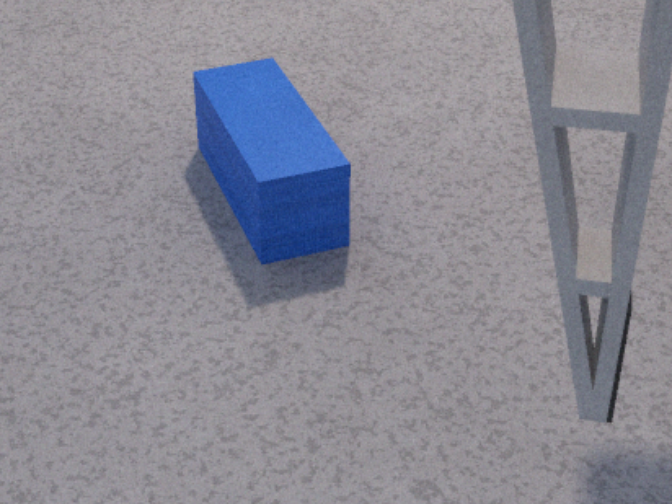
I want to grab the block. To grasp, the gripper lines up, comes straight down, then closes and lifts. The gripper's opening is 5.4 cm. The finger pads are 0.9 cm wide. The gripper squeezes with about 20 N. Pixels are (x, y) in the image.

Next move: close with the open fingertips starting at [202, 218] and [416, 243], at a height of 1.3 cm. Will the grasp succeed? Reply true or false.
false
